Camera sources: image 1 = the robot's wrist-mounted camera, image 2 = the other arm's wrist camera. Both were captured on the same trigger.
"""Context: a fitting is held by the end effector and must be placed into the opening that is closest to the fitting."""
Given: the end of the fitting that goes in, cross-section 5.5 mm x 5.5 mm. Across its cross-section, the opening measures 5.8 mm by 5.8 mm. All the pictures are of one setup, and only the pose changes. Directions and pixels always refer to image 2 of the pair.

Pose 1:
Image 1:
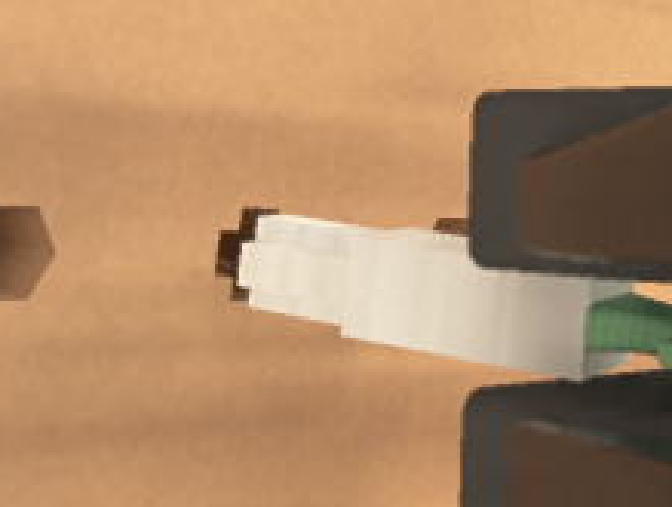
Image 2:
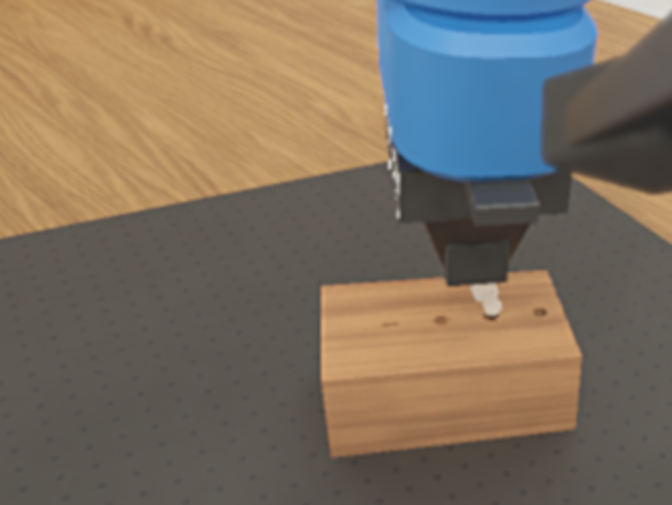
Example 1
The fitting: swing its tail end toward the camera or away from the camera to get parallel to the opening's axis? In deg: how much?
away, 4°
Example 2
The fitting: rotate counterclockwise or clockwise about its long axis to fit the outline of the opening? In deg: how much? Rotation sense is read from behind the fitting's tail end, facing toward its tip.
clockwise, 1°
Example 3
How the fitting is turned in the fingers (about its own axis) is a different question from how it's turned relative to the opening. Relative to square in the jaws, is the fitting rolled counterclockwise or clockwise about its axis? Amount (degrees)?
counterclockwise, 2°
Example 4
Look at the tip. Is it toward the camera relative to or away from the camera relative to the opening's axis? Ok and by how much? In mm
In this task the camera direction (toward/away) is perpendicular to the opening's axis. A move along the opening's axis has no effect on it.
away, 0.1 mm

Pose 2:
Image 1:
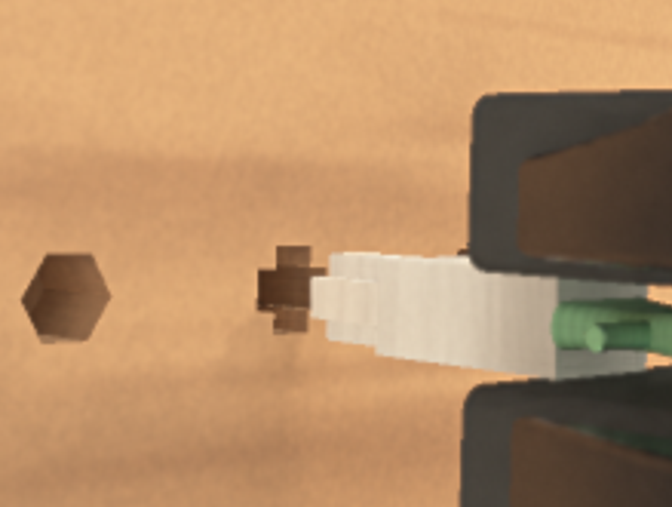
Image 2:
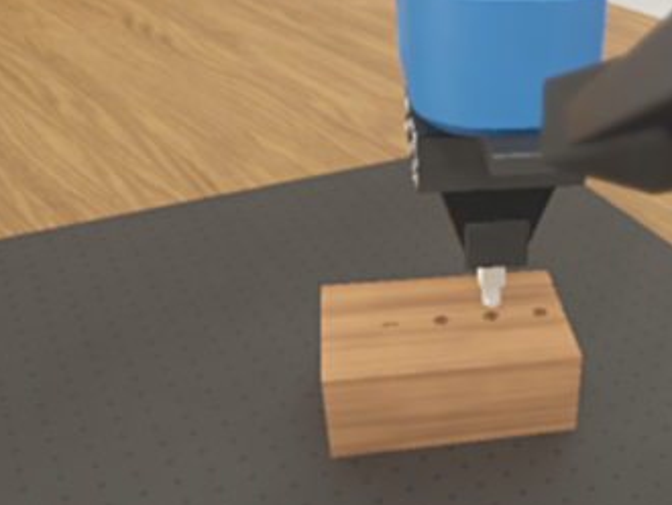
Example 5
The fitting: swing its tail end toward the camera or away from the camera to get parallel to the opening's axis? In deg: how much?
0°
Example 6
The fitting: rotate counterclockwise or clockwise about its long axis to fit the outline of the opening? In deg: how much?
0°
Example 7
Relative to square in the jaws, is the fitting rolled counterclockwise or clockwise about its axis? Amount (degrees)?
0°
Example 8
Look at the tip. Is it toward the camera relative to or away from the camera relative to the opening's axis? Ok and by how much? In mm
0.0 mm

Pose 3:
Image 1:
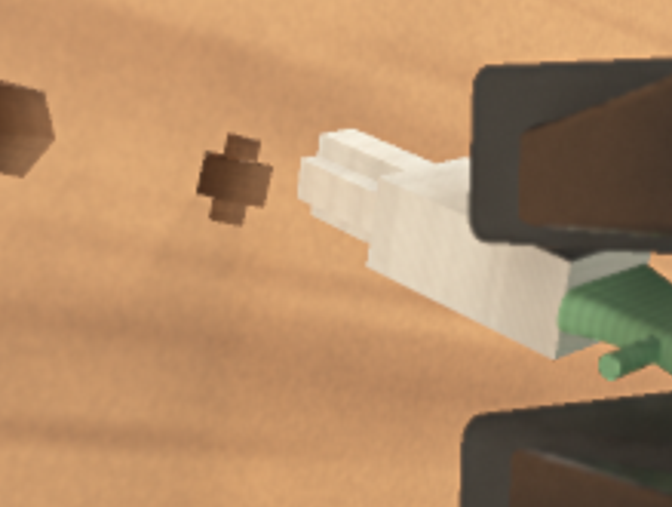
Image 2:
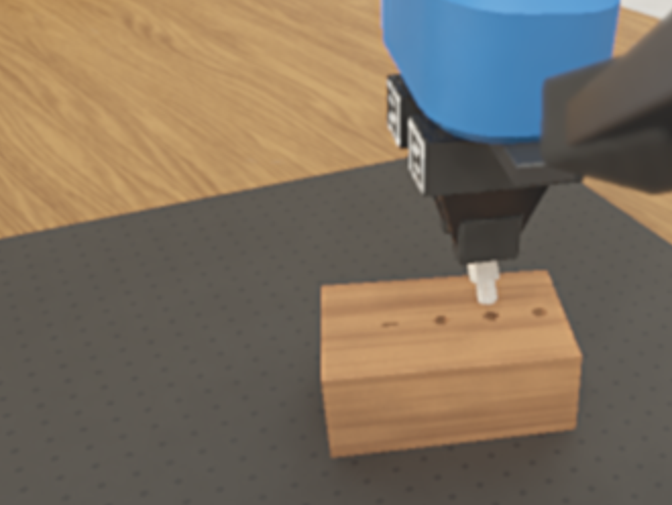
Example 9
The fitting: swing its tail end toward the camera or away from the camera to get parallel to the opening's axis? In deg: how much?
toward, 10°
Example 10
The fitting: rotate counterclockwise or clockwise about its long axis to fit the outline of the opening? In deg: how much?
clockwise, 19°
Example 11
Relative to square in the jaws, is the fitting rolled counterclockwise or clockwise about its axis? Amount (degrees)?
counterclockwise, 11°
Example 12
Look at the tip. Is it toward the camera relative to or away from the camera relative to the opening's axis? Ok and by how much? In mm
toward, 1.8 mm

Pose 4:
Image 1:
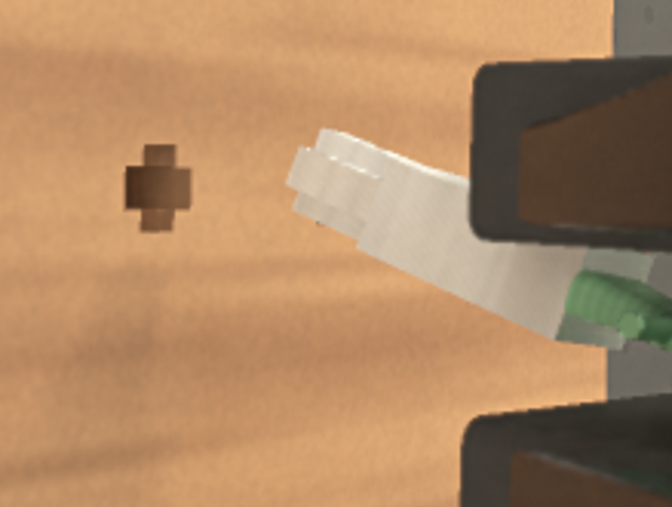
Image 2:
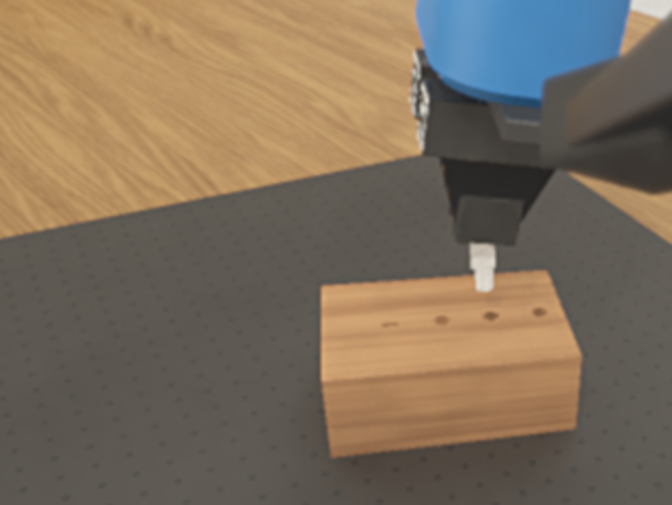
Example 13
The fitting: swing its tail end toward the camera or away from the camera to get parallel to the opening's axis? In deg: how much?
toward, 17°
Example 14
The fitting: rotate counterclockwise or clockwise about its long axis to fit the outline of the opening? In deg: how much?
counterclockwise, 9°
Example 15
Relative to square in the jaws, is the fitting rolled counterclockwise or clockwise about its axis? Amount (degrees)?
clockwise, 8°
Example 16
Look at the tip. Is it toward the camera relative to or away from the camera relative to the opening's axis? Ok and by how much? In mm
toward, 1.7 mm
